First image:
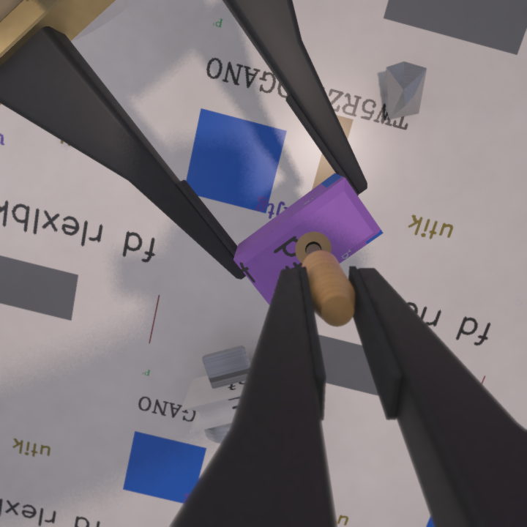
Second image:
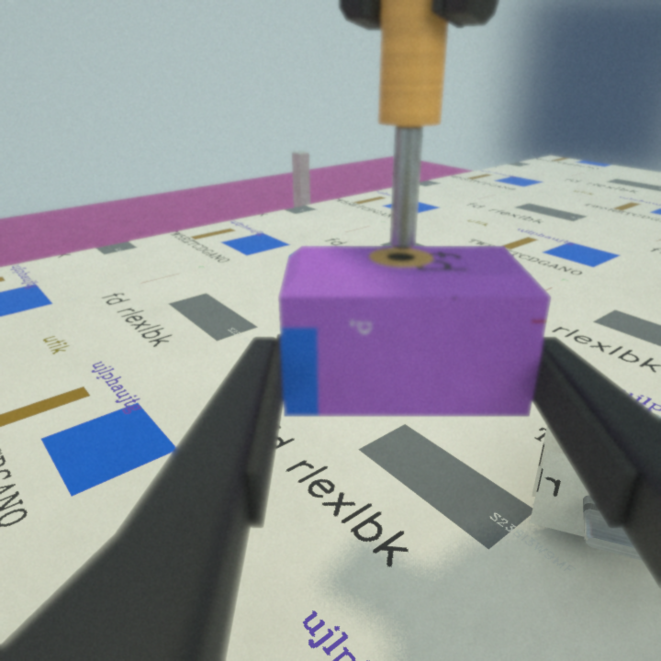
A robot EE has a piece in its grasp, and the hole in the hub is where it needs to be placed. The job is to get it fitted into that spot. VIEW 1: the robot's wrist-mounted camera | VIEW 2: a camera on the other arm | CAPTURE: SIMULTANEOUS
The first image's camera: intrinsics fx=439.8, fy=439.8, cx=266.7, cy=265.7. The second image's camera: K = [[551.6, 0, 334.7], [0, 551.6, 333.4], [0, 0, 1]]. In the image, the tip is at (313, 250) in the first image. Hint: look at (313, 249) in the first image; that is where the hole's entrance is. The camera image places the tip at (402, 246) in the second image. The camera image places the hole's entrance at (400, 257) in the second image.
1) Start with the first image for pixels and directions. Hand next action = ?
It's lined up and straight, so push it straight in.
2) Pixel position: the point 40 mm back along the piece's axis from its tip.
(333, 300)
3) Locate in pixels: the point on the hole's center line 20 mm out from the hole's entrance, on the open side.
(321, 269)
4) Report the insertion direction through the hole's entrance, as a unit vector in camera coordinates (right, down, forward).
[0.01, -0.27, 0.96]
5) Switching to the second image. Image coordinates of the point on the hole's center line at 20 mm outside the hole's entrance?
(408, 121)
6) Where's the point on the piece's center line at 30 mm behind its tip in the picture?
(414, 26)
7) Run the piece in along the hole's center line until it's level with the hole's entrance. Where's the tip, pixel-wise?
(401, 257)
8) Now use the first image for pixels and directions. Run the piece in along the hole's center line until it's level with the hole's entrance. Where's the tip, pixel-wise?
(312, 249)
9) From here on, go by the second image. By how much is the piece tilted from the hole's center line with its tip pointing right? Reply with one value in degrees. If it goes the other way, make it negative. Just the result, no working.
0.0
